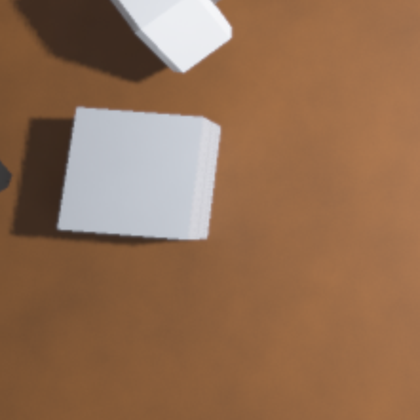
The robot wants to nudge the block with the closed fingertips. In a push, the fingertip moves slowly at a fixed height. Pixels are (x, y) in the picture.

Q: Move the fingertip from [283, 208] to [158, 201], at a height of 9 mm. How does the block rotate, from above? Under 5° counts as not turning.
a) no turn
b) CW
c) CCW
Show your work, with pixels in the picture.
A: In the picture, it goes mostly left.
The center of mass is at [144, 175].
The push's line passes below the center of mass.
Pushing left, below the center of mass, turns it clockwise.
Answer: b
